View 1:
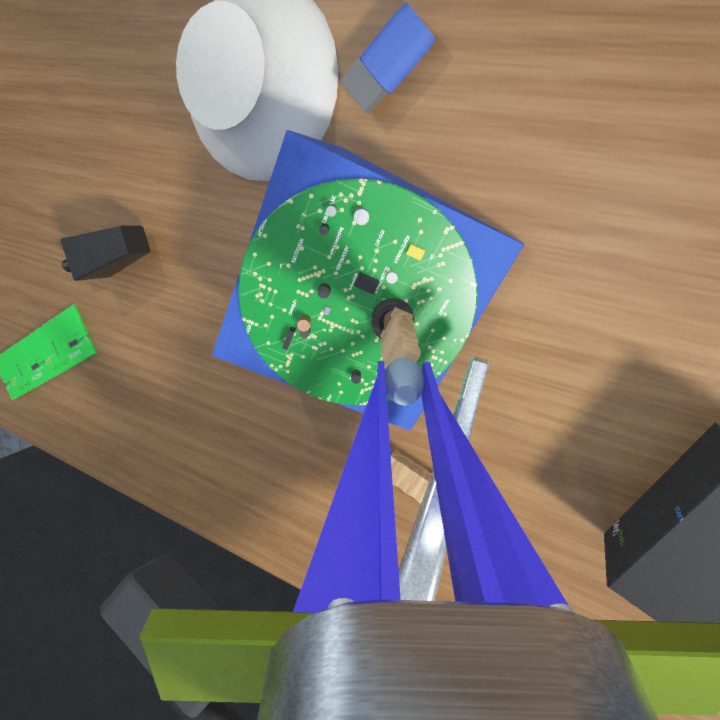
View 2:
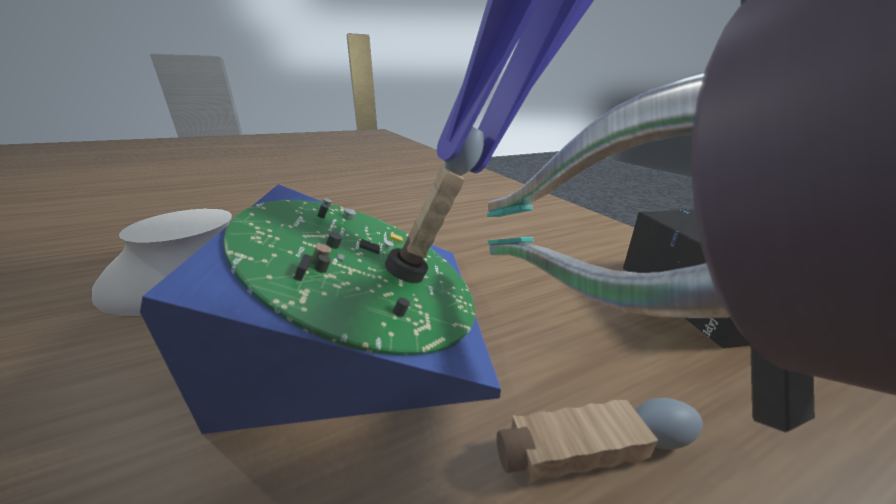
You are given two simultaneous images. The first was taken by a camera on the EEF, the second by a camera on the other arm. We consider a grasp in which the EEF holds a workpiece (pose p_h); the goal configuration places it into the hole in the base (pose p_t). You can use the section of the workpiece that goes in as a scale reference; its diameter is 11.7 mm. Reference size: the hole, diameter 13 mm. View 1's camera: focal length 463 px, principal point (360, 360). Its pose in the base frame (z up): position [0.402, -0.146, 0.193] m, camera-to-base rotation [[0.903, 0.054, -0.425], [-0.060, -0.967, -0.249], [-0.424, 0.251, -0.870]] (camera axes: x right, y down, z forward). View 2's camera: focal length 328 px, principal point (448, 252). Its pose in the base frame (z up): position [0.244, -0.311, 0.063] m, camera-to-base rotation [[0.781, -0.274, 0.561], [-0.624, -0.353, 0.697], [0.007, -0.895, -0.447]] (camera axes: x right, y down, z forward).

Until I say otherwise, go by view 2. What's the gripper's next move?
Move the workpiece 2 mm nearer to the camera. Then guide it straight in.
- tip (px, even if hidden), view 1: (395, 320)
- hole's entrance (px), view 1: (393, 323)
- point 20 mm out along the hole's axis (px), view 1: (395, 340)
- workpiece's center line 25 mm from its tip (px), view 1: (398, 342)
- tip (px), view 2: (410, 257)
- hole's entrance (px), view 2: (409, 259)
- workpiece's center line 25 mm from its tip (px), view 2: (431, 214)
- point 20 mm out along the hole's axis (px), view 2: (426, 225)
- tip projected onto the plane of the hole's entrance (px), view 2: (410, 257)
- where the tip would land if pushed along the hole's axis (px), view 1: (395, 320)

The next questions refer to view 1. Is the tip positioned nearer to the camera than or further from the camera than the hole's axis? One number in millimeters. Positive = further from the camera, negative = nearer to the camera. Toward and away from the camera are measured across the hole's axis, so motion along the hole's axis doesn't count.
-1
